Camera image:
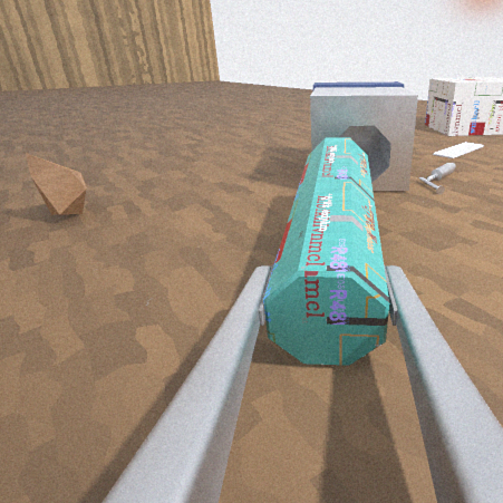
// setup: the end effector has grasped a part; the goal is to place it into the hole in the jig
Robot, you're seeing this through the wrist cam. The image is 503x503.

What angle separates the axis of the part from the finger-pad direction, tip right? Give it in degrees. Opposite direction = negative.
3
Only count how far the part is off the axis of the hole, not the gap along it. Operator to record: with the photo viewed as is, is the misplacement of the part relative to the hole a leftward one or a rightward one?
Leftward
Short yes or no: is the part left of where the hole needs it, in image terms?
Yes
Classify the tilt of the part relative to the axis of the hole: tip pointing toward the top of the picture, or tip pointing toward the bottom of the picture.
Up
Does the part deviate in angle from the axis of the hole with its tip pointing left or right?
Right
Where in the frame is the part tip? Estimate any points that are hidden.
(337, 166)
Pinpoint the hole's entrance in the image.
(361, 155)
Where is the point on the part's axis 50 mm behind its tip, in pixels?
(335, 196)
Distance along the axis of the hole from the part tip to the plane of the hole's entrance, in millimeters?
Hard to tell from nearly end-on: probably 13 to 42 mm. A side view would help.
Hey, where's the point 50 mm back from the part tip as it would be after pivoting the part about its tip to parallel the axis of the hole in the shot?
(338, 191)
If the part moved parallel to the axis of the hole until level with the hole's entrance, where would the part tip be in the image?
(337, 156)
